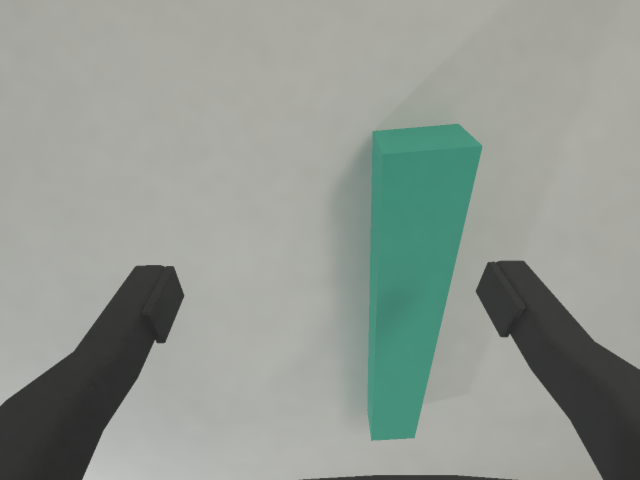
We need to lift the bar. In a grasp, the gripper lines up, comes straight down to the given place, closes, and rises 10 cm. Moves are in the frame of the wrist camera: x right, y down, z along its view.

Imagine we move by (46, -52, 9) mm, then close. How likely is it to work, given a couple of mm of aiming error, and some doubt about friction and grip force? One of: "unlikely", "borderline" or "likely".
borderline

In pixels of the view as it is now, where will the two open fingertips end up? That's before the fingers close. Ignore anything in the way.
(327, 121) and (600, 120)
